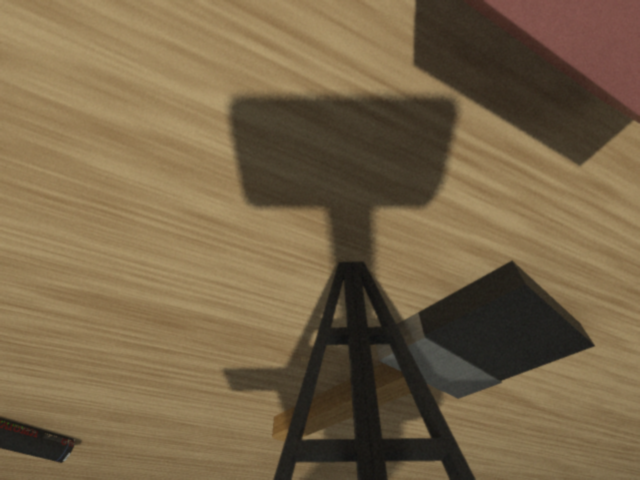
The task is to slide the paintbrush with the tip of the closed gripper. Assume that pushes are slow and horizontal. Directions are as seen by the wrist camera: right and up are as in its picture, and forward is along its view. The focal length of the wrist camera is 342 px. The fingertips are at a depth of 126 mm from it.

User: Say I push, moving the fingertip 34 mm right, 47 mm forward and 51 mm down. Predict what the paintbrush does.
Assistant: It slides along with almost no turn.

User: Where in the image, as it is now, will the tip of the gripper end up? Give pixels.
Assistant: [409, 359]
